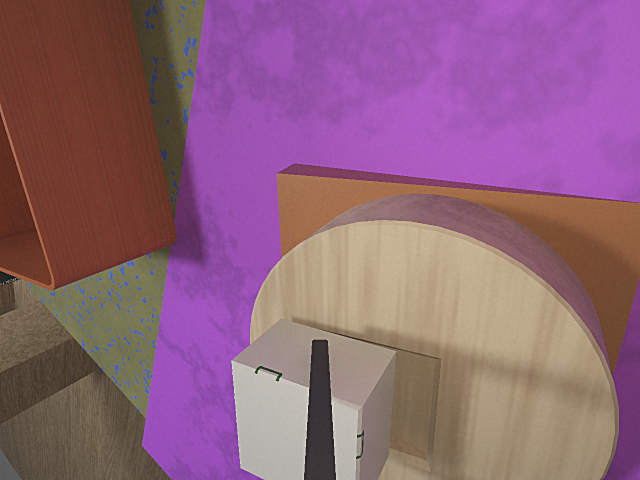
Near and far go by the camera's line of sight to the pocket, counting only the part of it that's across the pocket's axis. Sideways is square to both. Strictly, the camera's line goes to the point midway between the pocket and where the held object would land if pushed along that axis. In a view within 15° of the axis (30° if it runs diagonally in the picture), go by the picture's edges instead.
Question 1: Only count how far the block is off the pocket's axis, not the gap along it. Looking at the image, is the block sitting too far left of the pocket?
Yes
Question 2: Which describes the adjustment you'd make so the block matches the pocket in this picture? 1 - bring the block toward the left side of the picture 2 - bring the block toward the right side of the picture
2
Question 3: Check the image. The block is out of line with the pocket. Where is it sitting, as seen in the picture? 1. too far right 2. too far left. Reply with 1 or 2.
2
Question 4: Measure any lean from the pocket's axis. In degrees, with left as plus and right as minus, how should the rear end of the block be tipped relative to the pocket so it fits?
-3°
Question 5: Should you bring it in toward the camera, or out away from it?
Out away from it
